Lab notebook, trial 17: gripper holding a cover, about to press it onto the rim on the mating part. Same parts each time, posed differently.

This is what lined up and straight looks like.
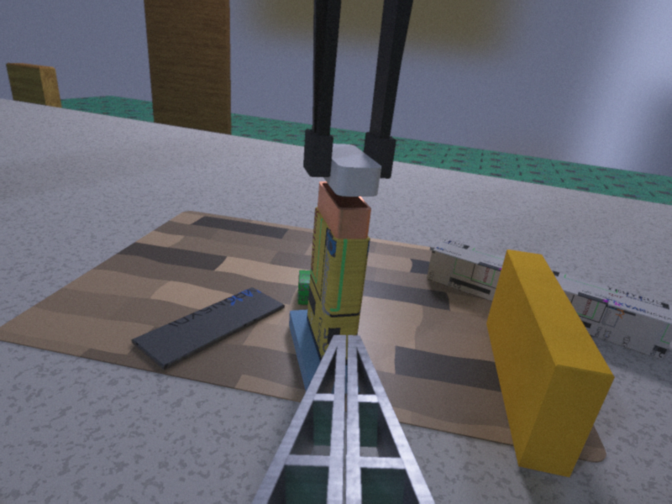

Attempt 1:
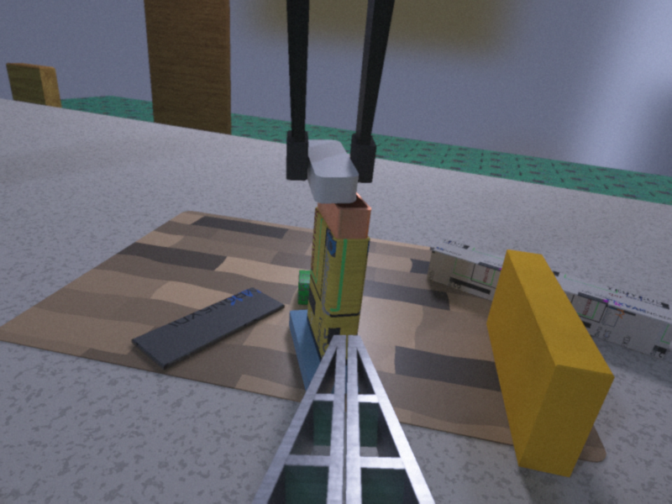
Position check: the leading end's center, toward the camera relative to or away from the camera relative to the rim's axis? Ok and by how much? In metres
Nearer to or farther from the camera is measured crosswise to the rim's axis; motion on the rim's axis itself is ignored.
0.0045 m away

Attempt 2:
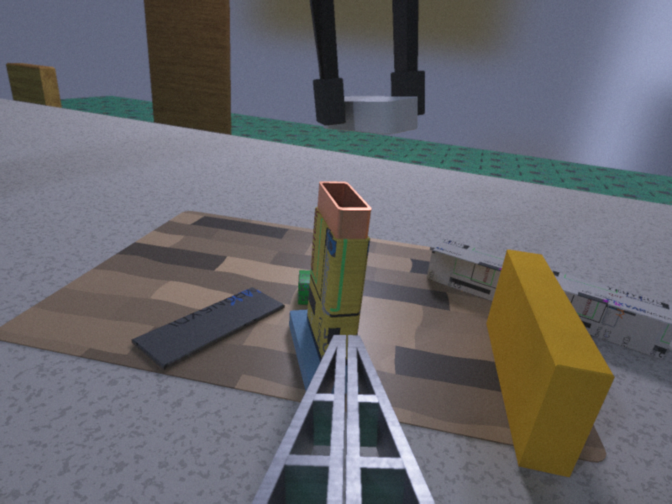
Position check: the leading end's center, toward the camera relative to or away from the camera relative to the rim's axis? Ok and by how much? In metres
0.0007 m away

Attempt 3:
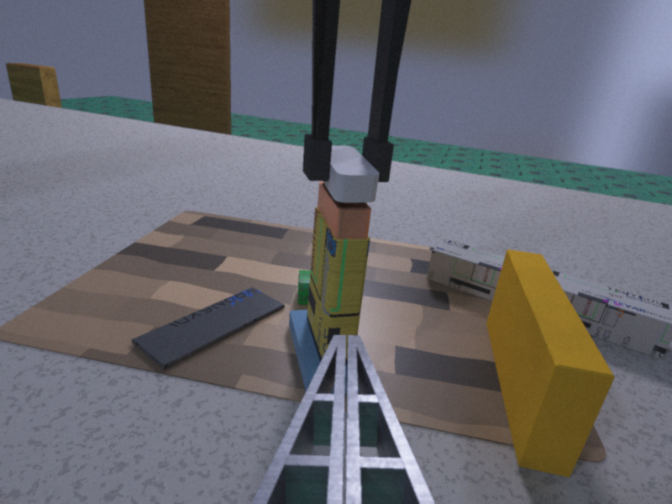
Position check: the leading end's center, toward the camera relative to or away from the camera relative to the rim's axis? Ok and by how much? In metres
0.0032 m away

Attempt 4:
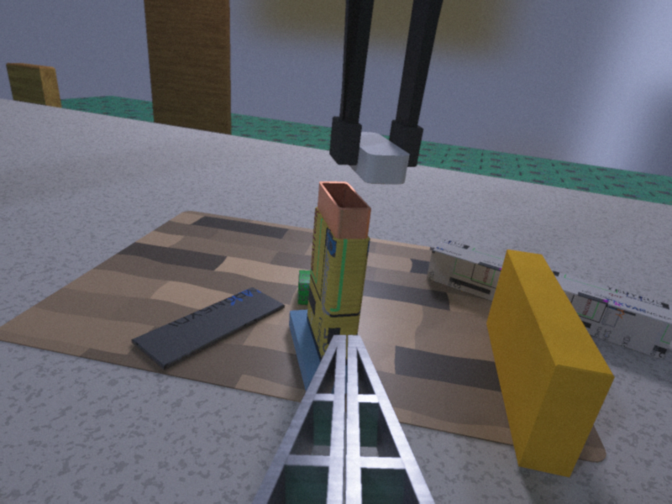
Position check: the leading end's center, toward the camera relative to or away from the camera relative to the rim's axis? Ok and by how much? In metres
0.0047 m away

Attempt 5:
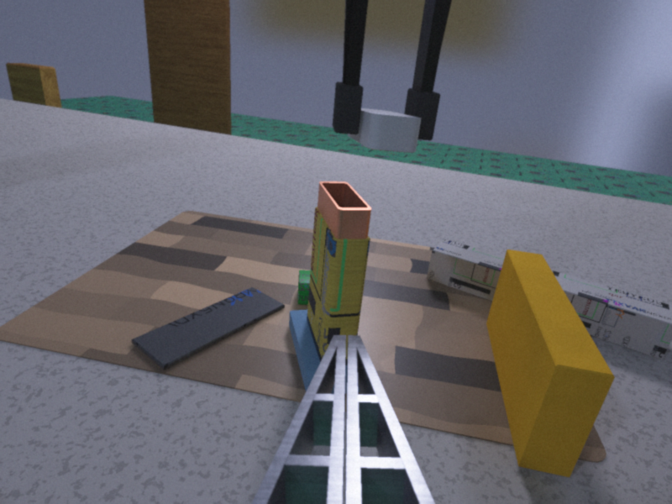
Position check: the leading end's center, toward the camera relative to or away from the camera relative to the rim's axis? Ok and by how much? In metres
0.0139 m toward

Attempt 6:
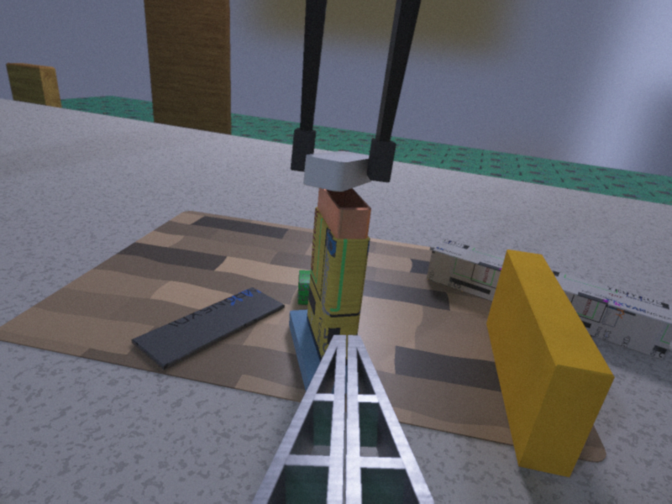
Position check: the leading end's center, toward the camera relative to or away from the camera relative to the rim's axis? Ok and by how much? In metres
0.0018 m away

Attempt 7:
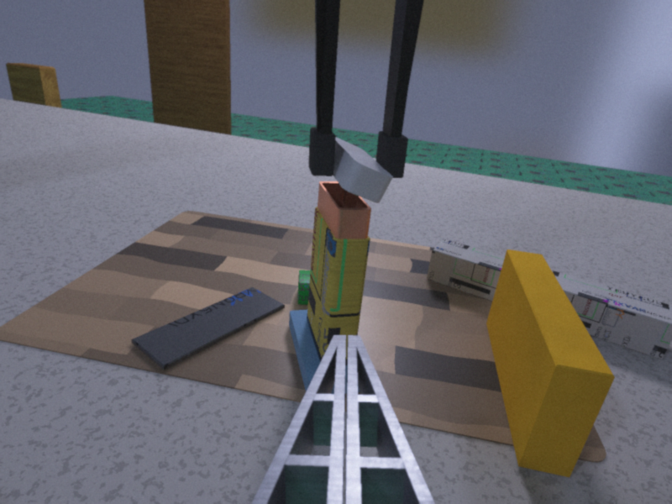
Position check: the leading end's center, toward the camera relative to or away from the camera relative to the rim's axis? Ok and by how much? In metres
0.0023 m toward
